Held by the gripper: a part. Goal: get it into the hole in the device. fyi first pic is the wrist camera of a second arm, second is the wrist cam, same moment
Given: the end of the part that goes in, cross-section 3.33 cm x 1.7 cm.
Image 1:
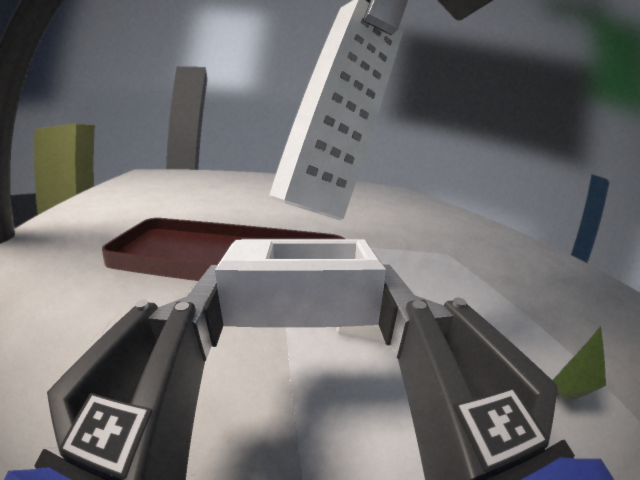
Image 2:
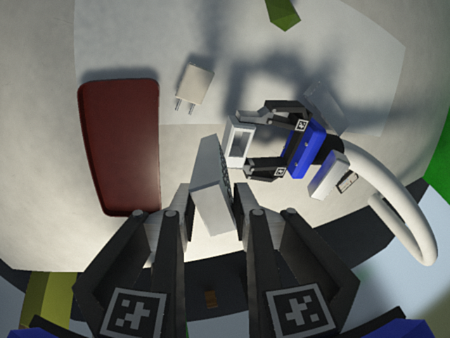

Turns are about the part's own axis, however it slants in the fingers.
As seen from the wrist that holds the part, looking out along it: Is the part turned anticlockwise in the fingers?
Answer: yes
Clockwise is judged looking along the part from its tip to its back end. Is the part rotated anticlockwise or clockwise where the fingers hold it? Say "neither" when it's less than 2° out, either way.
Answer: clockwise
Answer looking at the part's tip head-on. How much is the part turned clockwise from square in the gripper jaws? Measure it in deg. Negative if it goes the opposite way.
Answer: 18
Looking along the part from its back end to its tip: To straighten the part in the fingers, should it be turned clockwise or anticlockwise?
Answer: clockwise
